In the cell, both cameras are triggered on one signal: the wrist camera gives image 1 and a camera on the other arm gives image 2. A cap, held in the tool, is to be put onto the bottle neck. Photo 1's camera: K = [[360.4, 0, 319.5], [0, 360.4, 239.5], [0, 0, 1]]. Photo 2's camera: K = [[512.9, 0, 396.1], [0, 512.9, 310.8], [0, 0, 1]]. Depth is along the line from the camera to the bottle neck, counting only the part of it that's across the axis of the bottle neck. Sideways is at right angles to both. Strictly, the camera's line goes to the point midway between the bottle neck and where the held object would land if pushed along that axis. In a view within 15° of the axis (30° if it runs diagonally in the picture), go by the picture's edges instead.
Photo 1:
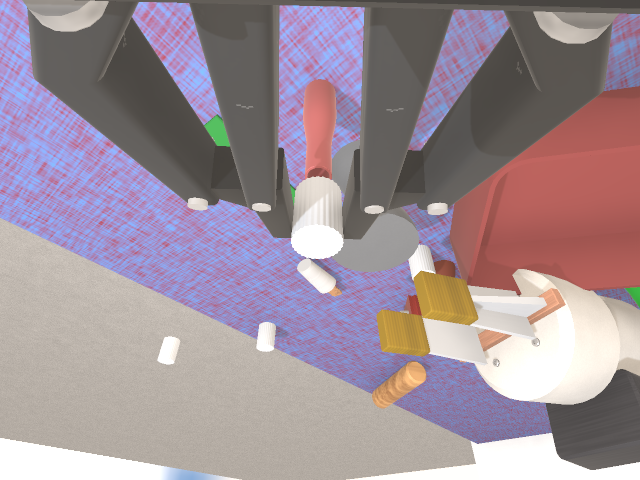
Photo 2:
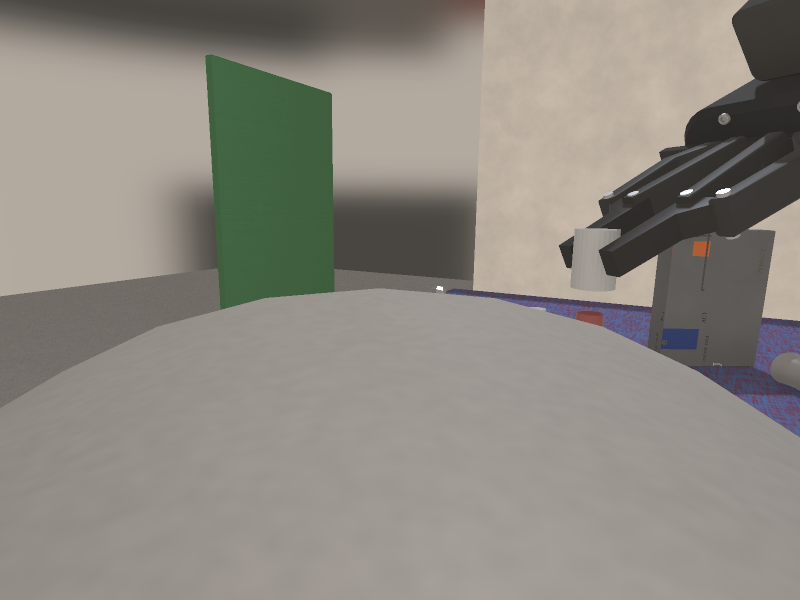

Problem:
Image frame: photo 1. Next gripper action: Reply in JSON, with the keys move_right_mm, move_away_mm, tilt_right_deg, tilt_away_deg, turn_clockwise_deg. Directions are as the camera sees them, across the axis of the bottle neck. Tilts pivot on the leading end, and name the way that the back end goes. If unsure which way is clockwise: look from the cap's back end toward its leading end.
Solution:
{"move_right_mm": -0.1, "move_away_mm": 0.0, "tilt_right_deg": 0, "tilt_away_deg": 0, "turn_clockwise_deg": 0}
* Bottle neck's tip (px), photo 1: [318, 176]
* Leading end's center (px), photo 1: [318, 194]
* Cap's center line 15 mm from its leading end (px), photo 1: [317, 224]
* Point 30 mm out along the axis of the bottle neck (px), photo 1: [317, 235]
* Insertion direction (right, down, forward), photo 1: [0.01, -0.75, 0.66]
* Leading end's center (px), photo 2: [592, 288]
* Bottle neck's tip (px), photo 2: [590, 312]
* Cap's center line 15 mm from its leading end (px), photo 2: [595, 250]
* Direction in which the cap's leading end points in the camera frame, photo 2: [-0.01, 0.98, 0.20]
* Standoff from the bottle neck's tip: 10 mm
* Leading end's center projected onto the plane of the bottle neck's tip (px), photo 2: [590, 312]
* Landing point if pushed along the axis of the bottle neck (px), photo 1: [318, 176]
